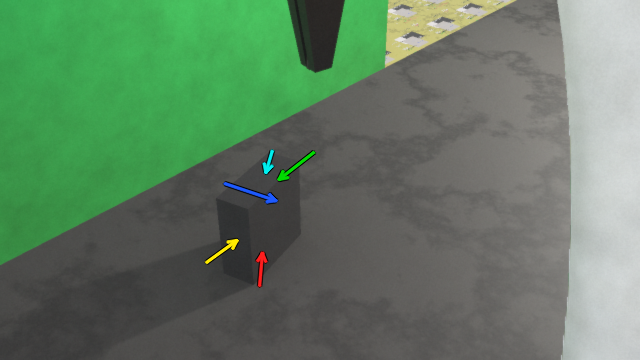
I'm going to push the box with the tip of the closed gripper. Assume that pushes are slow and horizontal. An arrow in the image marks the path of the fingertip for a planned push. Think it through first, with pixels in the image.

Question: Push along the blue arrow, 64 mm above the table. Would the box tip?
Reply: Center of mass: (261, 217)
Path: (225, 183) to (275, 200)
The push is 64 mm up, and the edge of the base is 15 mm past the center of mass.
Tipping takes table friction over about 0.2, and most tables have more.
Answer: Yes.
